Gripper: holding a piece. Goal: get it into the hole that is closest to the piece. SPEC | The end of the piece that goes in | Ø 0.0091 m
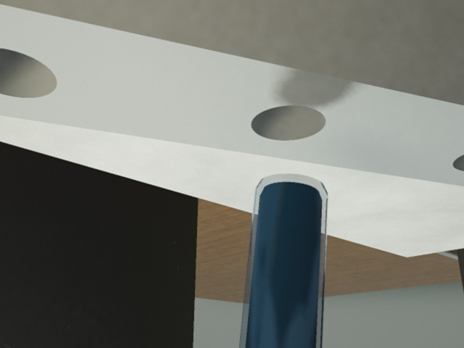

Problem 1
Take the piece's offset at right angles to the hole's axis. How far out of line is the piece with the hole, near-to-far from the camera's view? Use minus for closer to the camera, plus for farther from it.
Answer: -3.3 mm
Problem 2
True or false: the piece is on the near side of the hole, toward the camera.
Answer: True
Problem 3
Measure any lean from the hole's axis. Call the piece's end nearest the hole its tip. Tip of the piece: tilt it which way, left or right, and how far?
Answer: 6° to the left
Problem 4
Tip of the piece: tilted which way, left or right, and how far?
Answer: 6° to the right
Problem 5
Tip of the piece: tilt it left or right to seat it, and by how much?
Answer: Left by 6°
